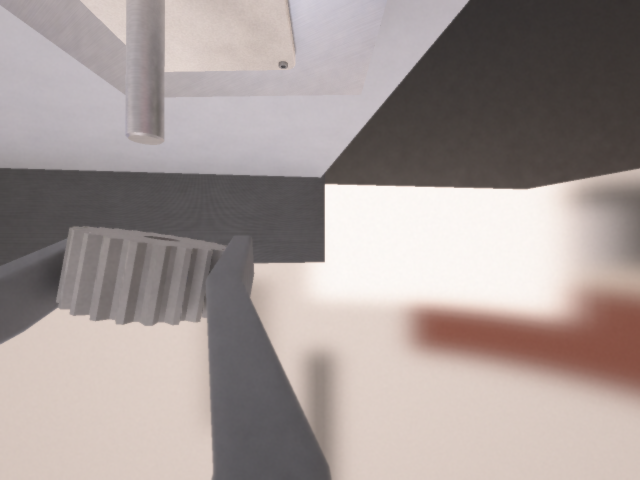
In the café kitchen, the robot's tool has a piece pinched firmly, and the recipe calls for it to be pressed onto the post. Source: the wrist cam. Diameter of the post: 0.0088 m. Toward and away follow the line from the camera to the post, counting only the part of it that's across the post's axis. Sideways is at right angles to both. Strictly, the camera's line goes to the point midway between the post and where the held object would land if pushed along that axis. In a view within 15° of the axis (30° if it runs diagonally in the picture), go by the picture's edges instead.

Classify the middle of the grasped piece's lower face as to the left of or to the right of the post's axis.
right

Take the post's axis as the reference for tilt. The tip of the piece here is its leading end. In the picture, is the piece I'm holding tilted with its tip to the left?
No

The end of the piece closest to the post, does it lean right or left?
It leans right.

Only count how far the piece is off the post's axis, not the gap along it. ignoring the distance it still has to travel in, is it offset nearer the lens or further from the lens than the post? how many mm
further from the lens, 8.3 mm

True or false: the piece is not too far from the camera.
False
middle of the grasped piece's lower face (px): (162, 238)
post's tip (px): (145, 140)
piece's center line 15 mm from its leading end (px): (153, 289)
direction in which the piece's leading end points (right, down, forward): [0.17, -0.99, 0.02]
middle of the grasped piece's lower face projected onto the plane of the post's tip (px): (162, 150)
